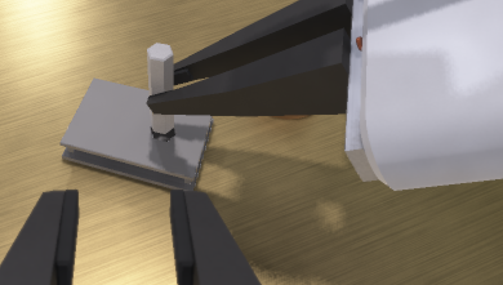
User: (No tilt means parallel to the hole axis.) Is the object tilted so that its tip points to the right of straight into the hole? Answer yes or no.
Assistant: yes
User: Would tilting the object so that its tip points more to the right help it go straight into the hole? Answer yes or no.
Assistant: no
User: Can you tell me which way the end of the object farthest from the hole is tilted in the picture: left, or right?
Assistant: Left
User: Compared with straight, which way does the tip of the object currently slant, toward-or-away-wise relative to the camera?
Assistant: Away from the camera
